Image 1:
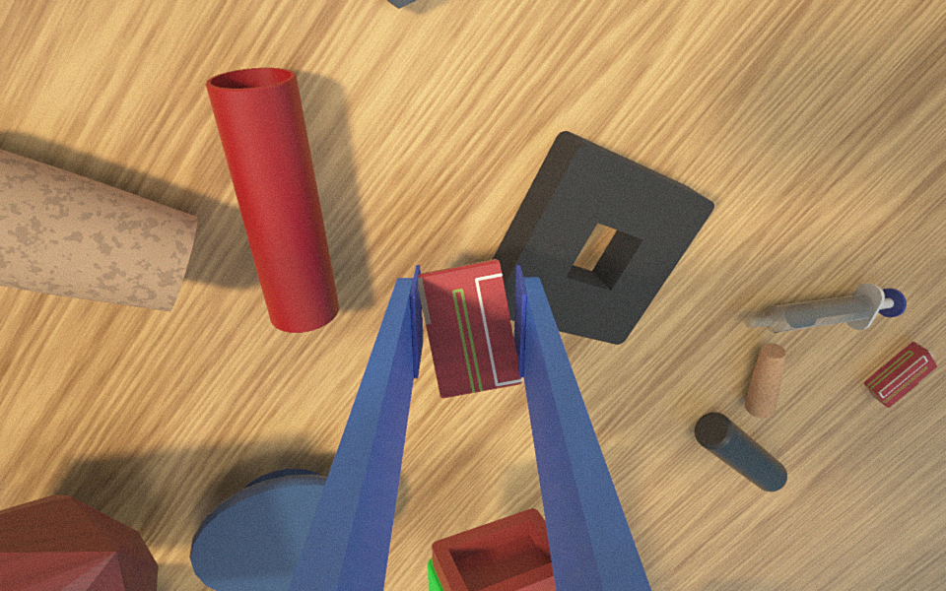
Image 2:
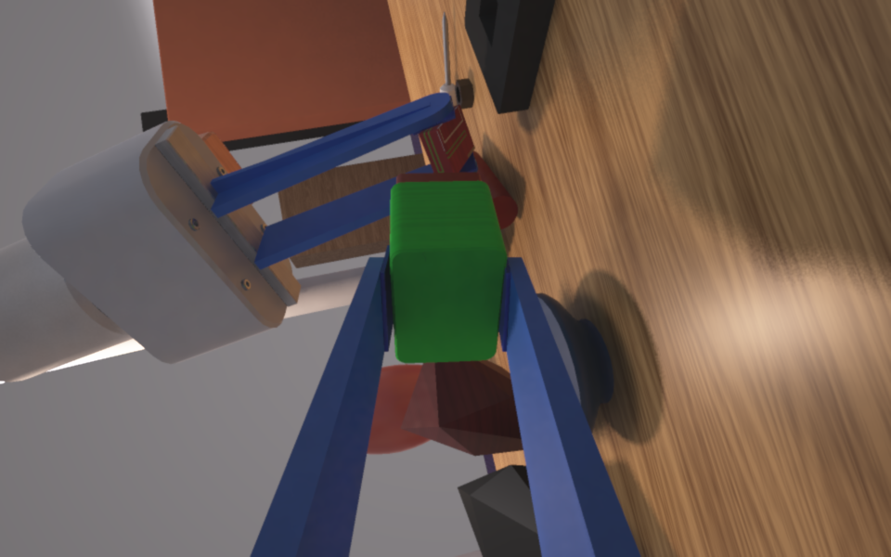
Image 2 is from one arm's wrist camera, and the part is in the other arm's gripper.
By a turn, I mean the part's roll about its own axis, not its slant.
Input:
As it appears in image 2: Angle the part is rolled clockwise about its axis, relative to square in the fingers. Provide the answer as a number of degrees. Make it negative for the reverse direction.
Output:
-2

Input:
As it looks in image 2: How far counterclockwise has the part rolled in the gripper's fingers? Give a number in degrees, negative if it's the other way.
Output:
2

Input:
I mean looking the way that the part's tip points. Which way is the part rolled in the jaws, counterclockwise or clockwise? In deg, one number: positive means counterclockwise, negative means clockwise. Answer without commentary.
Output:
-2
